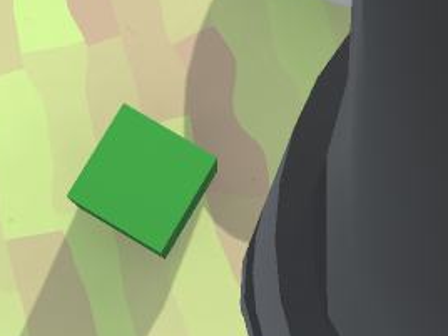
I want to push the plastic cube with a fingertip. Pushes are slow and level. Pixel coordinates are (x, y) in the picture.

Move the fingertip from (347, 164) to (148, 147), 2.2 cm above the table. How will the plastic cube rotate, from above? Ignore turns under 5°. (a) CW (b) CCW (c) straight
b

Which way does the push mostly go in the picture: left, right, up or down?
left
